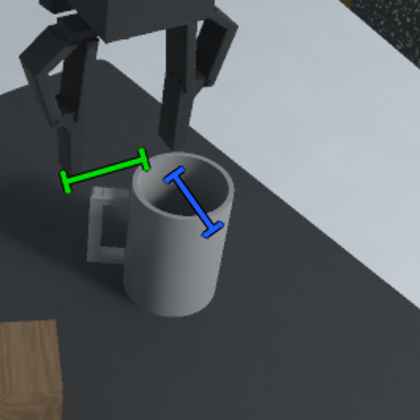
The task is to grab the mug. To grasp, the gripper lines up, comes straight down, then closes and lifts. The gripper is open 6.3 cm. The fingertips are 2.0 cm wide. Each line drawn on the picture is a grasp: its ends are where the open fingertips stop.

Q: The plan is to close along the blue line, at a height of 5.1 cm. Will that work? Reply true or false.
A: false
